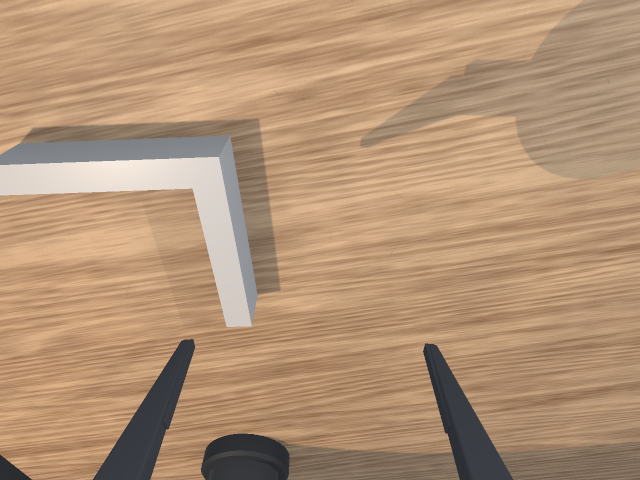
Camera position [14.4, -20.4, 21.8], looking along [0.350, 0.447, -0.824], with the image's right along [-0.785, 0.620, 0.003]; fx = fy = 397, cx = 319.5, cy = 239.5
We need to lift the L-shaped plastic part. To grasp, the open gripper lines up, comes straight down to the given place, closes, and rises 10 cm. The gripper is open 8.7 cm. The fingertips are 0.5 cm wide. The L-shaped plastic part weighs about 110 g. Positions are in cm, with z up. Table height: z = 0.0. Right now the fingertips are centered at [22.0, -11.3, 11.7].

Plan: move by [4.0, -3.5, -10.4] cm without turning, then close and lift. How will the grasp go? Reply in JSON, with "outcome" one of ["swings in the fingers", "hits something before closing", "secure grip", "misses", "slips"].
{"outcome": "secure grip"}

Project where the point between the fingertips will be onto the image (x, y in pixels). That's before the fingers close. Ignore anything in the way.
[222, 204]

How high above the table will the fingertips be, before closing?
1.3 cm
